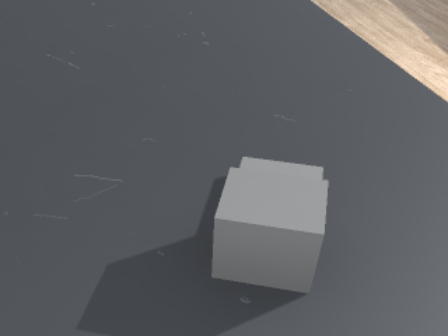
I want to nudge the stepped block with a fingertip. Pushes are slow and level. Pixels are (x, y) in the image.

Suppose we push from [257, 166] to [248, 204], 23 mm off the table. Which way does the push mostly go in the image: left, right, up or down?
down

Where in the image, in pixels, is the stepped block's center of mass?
[271, 219]

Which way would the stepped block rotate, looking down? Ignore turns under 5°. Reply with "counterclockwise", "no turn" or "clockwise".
counterclockwise
